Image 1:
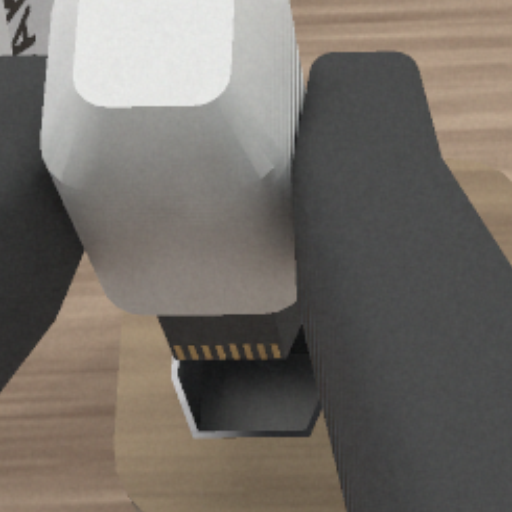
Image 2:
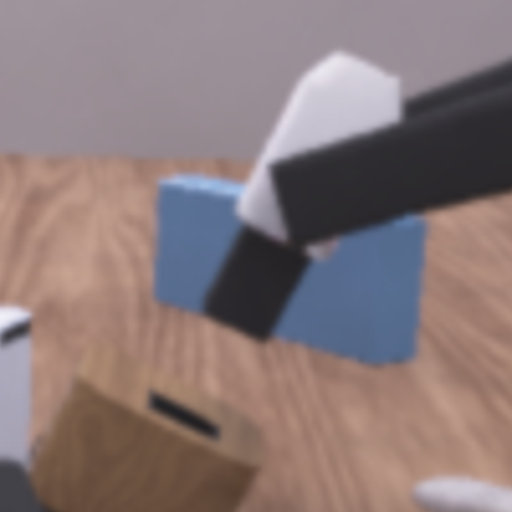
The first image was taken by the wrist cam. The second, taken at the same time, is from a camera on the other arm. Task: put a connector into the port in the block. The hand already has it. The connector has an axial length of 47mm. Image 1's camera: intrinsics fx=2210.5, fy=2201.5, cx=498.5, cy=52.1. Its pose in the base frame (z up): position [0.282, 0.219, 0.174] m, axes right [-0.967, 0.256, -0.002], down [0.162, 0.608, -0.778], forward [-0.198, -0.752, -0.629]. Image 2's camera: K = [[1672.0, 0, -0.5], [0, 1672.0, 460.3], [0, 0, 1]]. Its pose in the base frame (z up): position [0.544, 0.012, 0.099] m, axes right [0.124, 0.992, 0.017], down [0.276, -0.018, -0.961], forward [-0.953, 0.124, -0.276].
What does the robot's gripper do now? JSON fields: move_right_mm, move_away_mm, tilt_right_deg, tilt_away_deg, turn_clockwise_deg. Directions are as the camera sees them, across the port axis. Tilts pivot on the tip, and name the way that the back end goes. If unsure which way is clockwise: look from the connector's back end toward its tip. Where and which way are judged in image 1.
{"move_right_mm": 0.0, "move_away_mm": -0.1, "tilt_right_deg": 0, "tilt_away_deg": 0, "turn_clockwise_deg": 0}
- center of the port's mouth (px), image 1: [254, 361]
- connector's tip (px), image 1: [233, 290]
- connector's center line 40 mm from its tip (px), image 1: [169, 81]
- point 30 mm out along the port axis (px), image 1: [218, 240]
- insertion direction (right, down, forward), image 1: [0.00, 0.44, 0.90]
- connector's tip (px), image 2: [233, 323]
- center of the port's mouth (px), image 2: [184, 416]
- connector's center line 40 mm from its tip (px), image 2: [347, 108]
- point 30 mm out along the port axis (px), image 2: [266, 263]
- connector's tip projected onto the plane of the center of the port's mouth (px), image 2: [183, 416]
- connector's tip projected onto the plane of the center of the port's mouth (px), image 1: [254, 360]
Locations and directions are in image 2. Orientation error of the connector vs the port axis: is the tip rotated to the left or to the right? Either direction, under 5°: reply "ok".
ok
